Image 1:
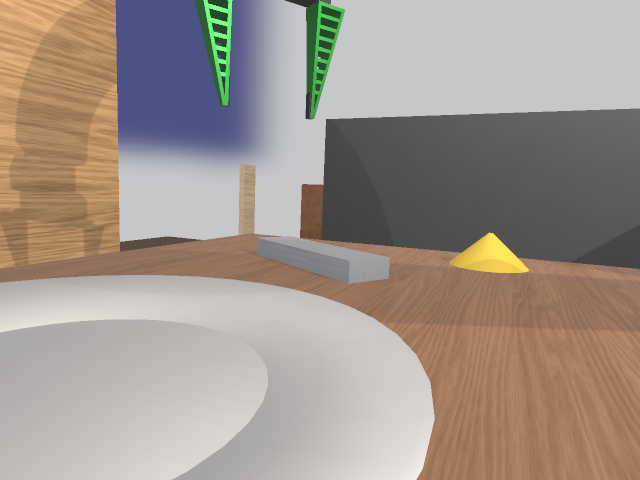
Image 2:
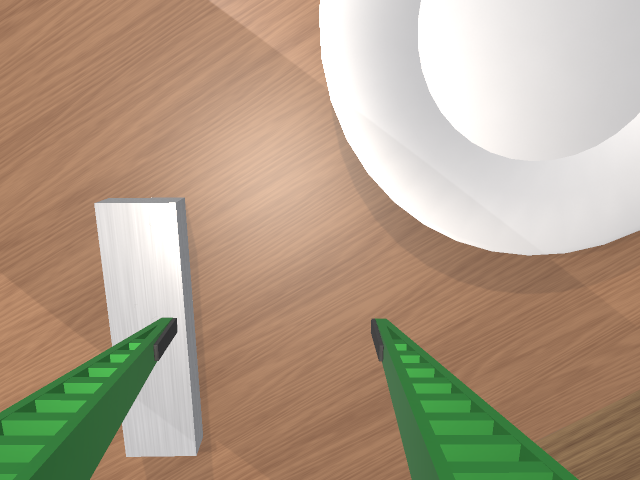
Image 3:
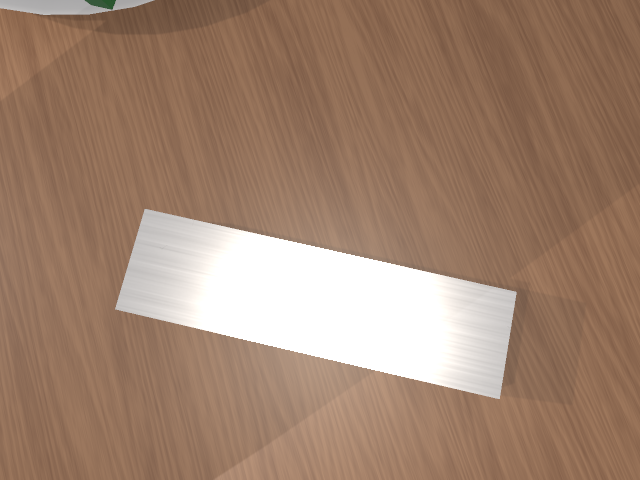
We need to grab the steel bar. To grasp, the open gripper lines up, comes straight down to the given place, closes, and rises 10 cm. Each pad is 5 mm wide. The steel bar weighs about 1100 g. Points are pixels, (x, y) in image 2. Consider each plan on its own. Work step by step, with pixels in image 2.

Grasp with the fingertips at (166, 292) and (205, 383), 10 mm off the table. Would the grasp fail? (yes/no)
Way in: a finger hits the steel bar at (158, 296).
Answer: yes

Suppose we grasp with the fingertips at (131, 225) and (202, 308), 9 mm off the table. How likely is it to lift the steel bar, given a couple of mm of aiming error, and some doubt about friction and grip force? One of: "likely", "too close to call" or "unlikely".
Way in: a finger hits the steel bar at (120, 229).
Answer: unlikely
